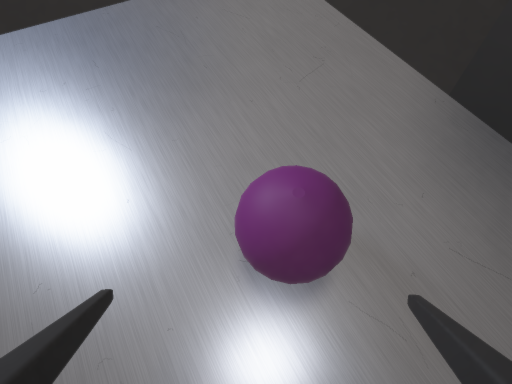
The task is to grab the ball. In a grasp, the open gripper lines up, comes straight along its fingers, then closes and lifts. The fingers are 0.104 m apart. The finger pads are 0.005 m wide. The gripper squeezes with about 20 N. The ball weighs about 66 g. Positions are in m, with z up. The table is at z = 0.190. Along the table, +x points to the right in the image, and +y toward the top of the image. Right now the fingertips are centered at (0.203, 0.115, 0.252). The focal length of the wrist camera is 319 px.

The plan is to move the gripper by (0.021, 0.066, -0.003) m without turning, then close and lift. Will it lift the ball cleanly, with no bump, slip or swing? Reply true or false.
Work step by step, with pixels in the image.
Open fingertips: (192, 154) and (413, 157)
Their height above the table: 0.059 m
Way in: clear.
Between the pads: nothing. They close 0.004 m to the side of it.
Answer: false

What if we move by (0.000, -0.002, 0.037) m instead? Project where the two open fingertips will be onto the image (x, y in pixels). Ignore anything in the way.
(56, 263) and (467, 270)

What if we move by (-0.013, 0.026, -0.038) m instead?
(128, 262) and (337, 265)

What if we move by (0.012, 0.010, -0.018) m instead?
(163, 282) and (412, 286)

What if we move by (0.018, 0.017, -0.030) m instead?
(185, 273) and (411, 277)

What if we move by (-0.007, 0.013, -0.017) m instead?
(120, 273) and (367, 277)

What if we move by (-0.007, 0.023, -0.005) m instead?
(114, 240) and (371, 244)
